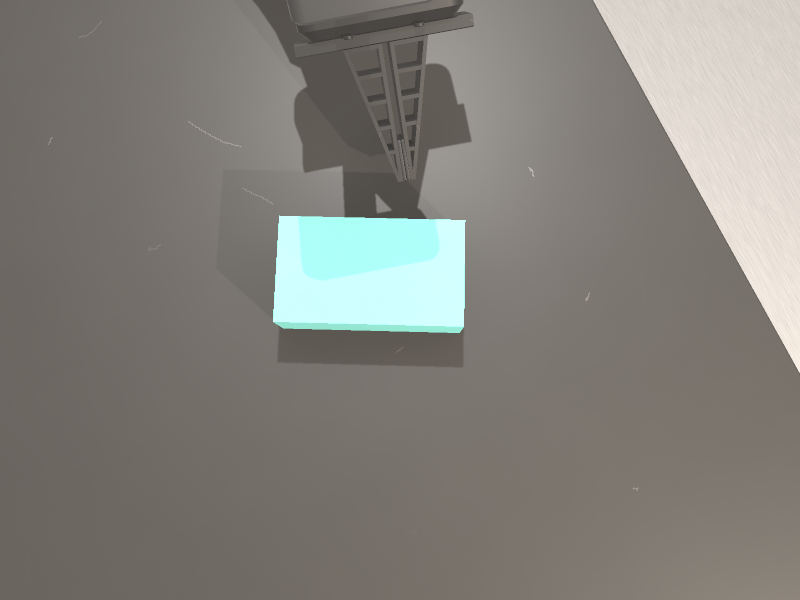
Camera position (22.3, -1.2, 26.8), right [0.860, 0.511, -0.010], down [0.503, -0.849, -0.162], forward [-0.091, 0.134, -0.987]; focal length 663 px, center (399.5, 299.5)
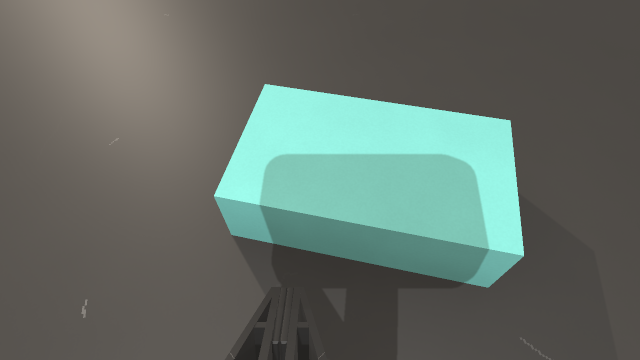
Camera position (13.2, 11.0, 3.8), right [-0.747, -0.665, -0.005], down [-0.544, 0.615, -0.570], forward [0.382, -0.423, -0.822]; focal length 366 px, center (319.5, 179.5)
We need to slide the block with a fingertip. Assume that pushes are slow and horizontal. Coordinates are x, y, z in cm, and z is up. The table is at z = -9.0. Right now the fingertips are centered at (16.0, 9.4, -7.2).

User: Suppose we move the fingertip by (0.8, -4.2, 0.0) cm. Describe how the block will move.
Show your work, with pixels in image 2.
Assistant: The push goes from (288, 307) to (356, 200).
In image 2, it goes mostly up.
The center of mass is at (368, 178). Projected to the push's height, it's at (369, 173).
The push's line passes through the center of mass.
Pushing up, through the center of mass, slides it with almost no turn.
Answer: It slides along with almost no turn.
